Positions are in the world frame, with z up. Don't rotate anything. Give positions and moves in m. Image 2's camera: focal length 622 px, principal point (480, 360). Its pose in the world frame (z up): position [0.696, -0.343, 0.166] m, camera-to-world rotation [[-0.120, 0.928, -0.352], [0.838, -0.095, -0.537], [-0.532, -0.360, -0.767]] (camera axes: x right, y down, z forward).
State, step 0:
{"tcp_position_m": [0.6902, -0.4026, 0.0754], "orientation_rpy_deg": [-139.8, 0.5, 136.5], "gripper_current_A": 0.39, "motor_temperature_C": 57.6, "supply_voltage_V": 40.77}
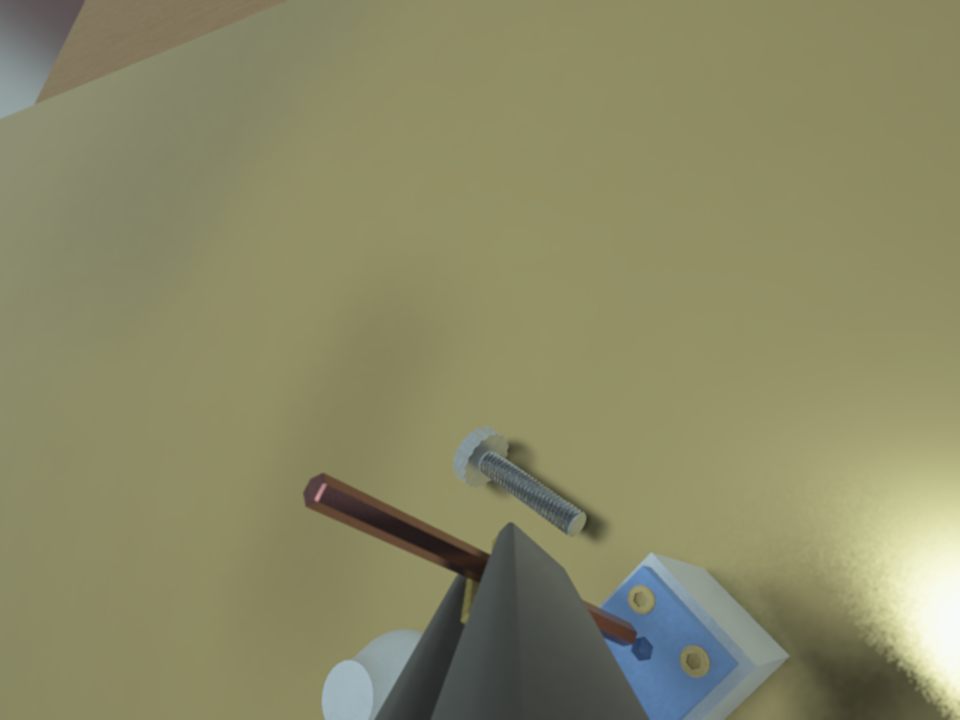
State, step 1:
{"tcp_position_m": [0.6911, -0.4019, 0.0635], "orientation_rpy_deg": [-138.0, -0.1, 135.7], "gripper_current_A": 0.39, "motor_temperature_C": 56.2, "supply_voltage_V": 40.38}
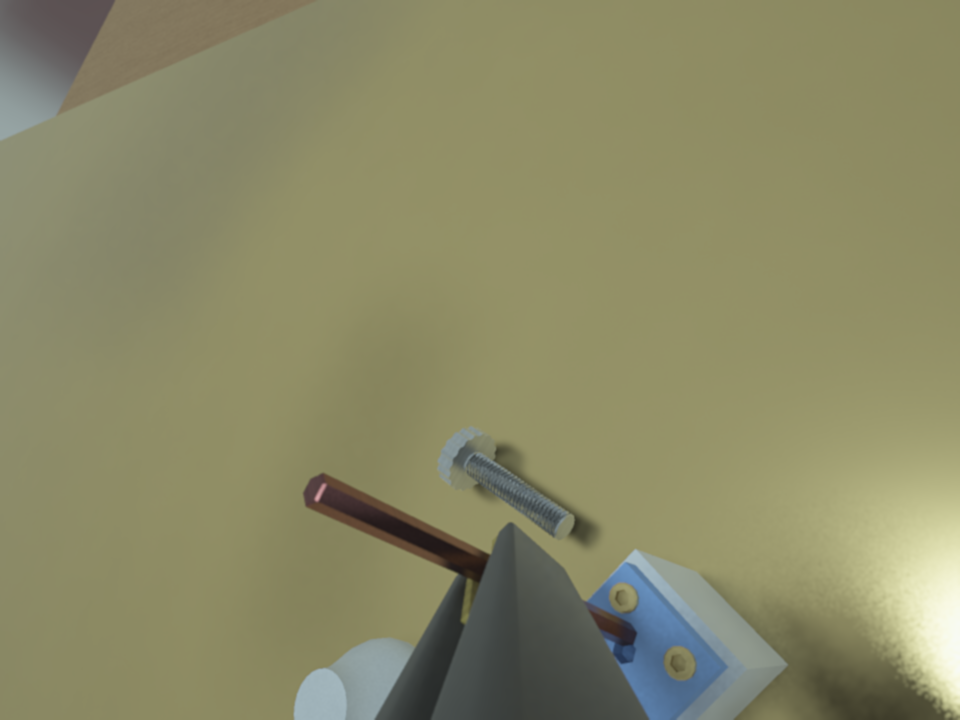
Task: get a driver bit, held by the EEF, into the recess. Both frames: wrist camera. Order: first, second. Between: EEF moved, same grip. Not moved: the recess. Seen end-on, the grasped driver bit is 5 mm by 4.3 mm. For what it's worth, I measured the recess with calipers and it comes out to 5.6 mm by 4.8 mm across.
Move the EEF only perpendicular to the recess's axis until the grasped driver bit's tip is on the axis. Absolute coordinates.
[0.6944, -0.4032, 0.0635]
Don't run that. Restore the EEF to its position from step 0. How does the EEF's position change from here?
[-0.0009, -0.0007, 0.0119]
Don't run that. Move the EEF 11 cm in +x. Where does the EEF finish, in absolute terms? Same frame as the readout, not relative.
[0.8011, -0.4019, 0.0635]
